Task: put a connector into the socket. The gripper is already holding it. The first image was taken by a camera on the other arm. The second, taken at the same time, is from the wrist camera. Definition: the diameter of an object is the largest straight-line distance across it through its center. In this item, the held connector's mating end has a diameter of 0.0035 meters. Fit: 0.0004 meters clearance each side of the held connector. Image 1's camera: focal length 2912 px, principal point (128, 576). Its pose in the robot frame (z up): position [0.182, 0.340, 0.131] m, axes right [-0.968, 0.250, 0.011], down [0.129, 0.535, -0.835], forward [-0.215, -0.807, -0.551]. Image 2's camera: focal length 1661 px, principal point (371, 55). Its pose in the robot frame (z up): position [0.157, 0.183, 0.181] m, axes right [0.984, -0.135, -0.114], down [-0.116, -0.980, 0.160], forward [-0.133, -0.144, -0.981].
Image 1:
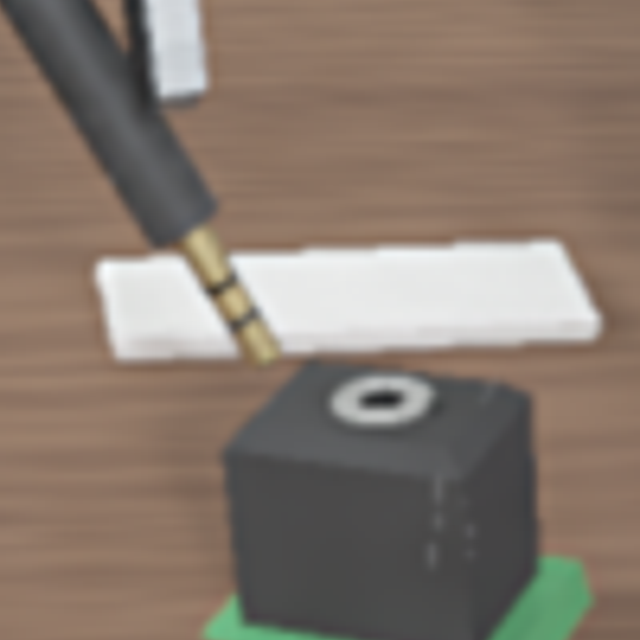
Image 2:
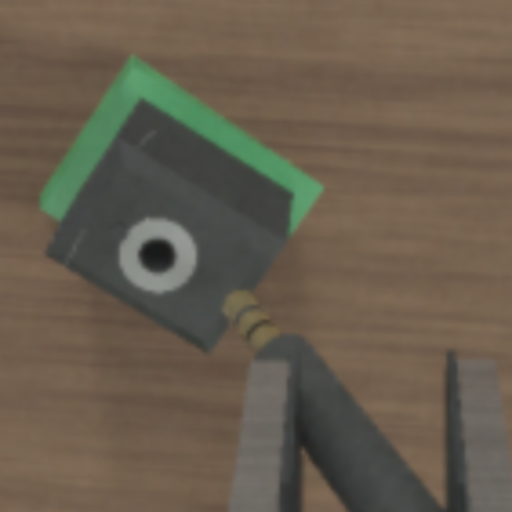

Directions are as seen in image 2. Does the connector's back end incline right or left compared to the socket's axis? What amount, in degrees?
Right, 25°

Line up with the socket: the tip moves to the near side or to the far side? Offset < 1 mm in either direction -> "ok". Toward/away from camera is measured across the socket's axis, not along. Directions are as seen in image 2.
Near side

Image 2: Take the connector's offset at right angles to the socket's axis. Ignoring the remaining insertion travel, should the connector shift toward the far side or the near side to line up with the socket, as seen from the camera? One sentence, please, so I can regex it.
It should shift toward the near side.
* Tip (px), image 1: (268, 359)
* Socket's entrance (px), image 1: (382, 399)
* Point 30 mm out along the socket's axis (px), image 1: (356, 64)
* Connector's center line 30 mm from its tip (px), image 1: (85, 65)
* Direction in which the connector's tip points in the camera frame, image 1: [0.52, 0.77, 0.37]
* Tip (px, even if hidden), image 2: (236, 302)
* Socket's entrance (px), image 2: (157, 255)
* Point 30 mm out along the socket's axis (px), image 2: (118, 369)
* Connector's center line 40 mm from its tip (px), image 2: (389, 503)
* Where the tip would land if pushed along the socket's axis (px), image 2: (239, 291)
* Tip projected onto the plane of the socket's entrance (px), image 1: (271, 394)
